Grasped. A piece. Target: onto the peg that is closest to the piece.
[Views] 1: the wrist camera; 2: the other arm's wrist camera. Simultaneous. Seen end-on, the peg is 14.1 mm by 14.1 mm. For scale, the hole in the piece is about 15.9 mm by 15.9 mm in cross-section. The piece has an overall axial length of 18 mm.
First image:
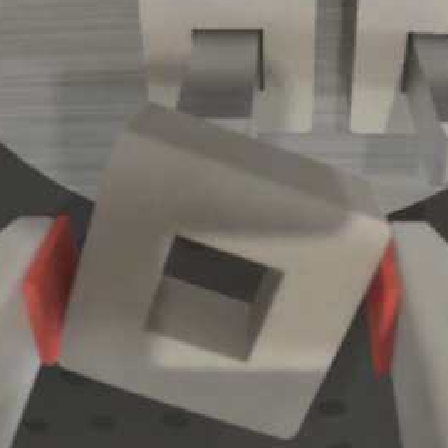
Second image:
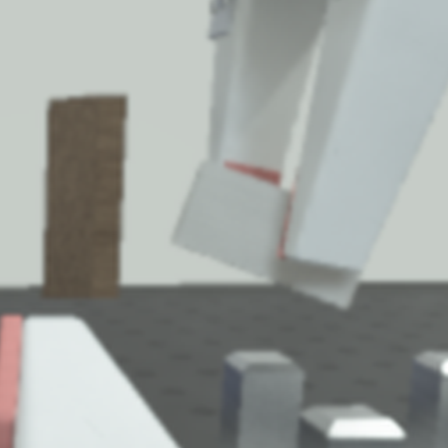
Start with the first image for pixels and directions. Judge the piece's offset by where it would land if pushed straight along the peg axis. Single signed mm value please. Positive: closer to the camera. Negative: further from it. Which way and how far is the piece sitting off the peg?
-3.6

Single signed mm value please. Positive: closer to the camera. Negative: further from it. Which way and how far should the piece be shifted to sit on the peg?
3.6

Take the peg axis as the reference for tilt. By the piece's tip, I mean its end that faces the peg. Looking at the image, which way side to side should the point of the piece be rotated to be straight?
Left

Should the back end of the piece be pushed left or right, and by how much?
Right, 3°

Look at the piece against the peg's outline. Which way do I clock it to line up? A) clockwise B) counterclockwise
B

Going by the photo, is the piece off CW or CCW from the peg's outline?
It's off 20° CW.

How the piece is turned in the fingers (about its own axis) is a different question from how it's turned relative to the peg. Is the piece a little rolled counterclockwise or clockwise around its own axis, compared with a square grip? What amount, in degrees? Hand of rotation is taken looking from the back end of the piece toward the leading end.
Clockwise, 20°

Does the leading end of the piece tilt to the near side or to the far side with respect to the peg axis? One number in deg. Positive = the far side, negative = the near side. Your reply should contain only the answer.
19

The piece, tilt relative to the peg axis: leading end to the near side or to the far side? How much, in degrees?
Far side, 19°
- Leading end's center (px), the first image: (222, 248)
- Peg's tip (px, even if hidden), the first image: (212, 158)
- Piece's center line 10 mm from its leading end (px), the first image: (217, 275)
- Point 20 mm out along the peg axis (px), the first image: (201, 230)
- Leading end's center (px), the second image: (256, 273)
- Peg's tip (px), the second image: (263, 357)
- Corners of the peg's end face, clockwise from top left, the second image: (235, 352), (277, 352), (292, 362), (249, 362)
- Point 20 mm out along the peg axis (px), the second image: (269, 271)
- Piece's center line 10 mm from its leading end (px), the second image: (273, 232)
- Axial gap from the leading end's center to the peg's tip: 19.8 mm
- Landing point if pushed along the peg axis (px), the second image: (250, 360)
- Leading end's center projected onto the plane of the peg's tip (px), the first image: (230, 176)
